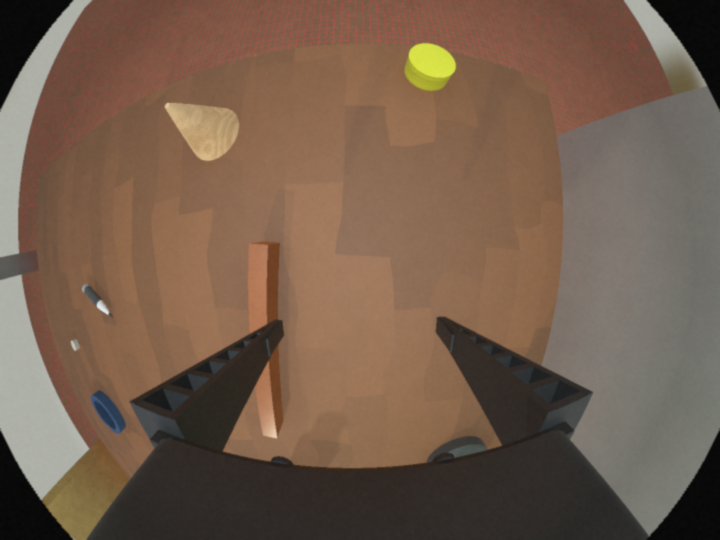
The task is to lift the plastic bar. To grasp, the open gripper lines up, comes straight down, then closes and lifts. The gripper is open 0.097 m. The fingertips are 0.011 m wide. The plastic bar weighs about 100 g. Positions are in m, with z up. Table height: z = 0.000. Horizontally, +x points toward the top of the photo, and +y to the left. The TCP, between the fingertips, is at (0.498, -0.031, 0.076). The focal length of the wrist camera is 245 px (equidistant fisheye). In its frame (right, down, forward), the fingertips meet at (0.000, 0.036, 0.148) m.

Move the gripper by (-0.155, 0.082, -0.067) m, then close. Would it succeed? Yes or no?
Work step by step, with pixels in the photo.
Open fingertips: (251, 417) and (330, 424)
Their height above the table: 0.008 m
Way in: clear.
The fingers overlap it by 0.023 m from their tips.
Width at the pads: 0.016 m
Once gripped, the pads press on it head-on.
Weight: about 100 g
Center of mass: (265, 353), 0.100 m horizontally from the middle of where it's gripped
The pads can hold that.
Answer: Yes
